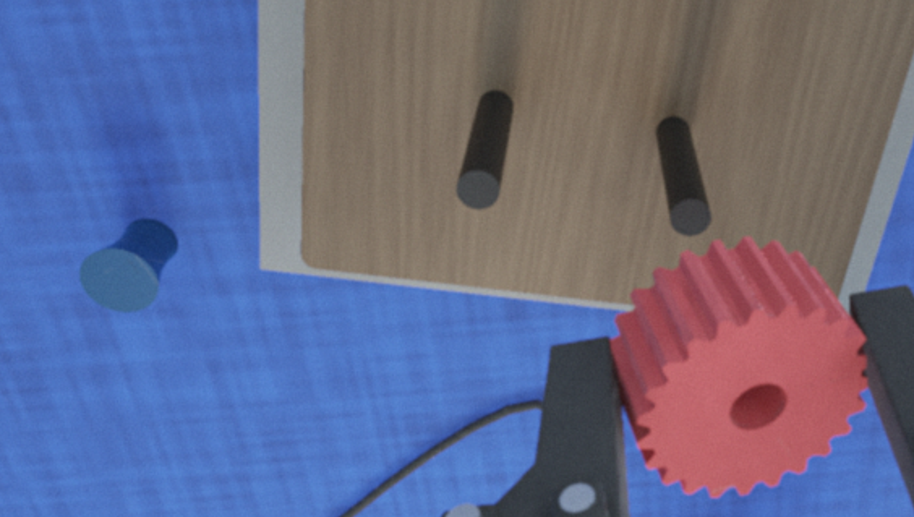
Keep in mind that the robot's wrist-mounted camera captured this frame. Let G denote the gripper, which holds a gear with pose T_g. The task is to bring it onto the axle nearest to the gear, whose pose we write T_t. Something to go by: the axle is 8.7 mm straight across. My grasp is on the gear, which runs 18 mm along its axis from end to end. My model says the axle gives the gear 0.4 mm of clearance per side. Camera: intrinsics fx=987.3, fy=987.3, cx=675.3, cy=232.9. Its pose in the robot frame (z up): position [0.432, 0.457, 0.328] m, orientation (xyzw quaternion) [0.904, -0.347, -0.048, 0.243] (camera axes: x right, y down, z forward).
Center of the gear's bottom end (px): x=719, y=334
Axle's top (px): x=690, y=217
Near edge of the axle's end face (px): x=686, y=199
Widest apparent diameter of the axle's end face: 42 px
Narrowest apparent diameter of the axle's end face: 37 px
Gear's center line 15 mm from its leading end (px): x=751, y=394
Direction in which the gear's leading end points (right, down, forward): [-0.30, -0.54, 0.79]
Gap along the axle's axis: 44 mm
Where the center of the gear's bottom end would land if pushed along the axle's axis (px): x=693, y=213
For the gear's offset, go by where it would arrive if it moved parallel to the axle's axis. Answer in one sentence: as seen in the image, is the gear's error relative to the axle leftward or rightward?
Its error is rightward.
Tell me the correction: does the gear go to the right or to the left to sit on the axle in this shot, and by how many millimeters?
To the left, 1 millimeter
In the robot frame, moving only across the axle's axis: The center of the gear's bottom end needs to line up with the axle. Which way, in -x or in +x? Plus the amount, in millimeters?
-x, 1 mm
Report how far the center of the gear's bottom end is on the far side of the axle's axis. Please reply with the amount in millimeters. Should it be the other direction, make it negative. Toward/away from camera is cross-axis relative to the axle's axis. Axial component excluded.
-1
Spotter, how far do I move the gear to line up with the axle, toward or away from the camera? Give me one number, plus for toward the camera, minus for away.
-1 mm
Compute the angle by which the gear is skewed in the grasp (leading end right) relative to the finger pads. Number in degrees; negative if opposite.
-11.7
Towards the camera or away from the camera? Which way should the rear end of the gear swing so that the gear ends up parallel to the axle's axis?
Towards
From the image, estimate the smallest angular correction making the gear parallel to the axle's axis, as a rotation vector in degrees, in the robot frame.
[-13, -6, 0]
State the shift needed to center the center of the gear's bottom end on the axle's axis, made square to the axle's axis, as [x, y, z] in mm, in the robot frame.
[-1.1, -0.4, 0.0]
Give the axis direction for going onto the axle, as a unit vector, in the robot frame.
[0.00, 0.00, -1.00]
